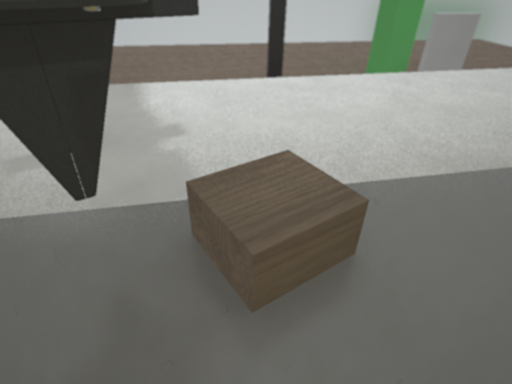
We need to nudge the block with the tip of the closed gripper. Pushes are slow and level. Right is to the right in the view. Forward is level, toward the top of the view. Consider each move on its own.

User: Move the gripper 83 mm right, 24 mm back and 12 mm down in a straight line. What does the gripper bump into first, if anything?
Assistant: The block

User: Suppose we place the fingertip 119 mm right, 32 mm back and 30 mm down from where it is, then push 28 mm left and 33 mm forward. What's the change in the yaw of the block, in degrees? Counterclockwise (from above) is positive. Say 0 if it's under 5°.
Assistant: 0

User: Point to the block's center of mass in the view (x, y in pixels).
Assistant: (272, 218)
